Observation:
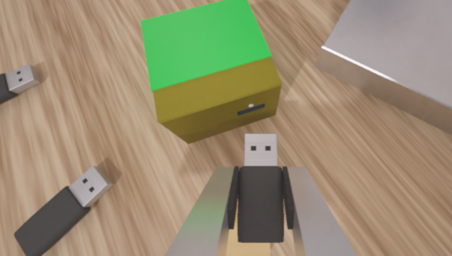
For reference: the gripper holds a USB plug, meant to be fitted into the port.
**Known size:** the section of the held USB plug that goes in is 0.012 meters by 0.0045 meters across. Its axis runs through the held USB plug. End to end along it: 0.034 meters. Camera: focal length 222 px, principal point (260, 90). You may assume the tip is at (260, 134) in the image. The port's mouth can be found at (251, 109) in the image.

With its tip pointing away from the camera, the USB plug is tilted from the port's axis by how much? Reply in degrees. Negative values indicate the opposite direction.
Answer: +3.1

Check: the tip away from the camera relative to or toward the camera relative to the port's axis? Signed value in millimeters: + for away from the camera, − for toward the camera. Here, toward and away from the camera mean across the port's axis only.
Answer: -6.1

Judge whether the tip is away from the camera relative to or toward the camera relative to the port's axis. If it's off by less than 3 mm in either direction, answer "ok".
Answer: toward

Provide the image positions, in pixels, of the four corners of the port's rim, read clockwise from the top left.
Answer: (237, 112), (264, 103), (264, 107), (238, 115)

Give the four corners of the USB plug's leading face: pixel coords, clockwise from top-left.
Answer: (244, 133), (276, 133), (275, 136), (245, 136)

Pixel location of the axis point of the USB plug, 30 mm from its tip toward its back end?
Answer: (260, 225)

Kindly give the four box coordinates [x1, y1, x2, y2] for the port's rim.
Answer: [237, 103, 264, 115]

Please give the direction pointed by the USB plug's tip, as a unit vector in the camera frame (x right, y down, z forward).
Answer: [0.00, -0.89, 0.45]

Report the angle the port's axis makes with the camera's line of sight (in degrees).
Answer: 69.9°

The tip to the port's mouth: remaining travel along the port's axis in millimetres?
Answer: 13.2 mm

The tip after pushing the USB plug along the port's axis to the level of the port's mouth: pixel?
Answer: (250, 104)

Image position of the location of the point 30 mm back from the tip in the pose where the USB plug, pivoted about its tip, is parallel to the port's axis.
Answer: (290, 219)

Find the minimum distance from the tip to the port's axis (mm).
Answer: 6.1 mm
